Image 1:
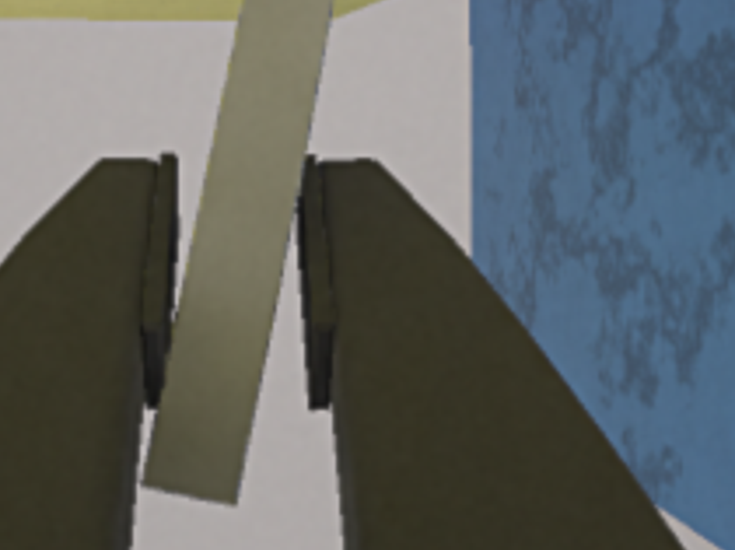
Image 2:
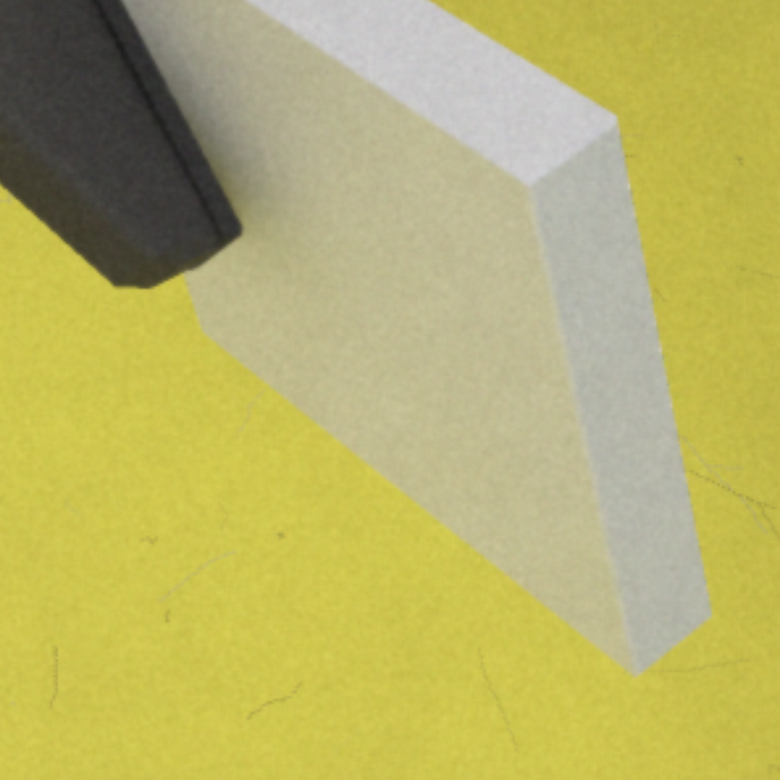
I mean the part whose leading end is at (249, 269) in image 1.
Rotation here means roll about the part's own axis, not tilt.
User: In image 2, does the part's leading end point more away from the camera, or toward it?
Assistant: toward

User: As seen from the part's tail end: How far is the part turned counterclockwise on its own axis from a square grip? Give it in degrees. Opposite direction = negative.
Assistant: -11
